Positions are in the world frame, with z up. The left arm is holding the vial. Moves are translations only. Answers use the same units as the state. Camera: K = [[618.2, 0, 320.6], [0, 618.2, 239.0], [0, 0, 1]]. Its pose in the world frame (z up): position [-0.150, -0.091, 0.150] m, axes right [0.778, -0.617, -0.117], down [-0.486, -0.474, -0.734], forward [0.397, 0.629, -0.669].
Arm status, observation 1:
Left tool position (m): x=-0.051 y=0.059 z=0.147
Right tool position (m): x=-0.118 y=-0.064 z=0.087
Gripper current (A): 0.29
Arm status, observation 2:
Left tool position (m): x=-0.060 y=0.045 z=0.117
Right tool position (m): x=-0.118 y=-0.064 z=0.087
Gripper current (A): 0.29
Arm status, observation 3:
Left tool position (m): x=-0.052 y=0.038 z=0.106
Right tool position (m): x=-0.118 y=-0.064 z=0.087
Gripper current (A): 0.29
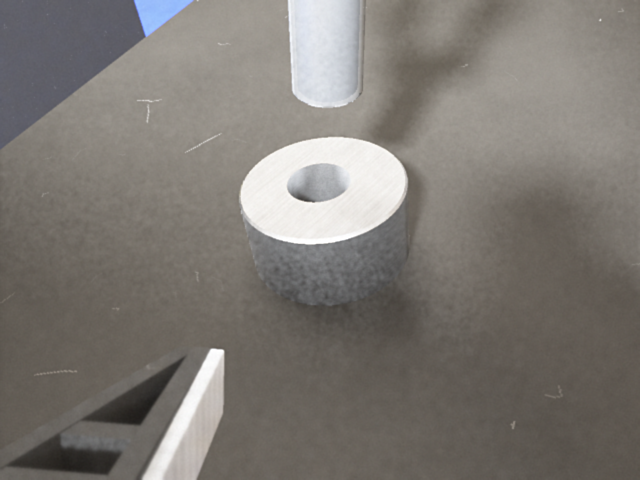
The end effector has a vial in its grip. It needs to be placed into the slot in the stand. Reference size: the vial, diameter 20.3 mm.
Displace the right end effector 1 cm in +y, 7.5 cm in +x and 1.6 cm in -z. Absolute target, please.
x=-0.043 y=-0.054 z=0.071
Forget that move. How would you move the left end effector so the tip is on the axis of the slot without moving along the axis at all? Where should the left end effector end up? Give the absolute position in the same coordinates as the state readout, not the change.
x=-0.056 y=0.043 z=0.106
